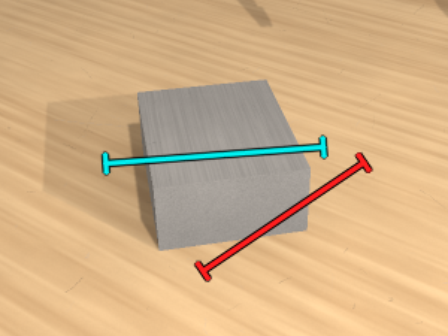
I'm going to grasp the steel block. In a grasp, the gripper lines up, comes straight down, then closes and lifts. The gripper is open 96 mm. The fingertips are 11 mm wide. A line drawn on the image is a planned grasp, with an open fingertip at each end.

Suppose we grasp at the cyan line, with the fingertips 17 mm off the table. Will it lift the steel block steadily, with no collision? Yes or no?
Yes
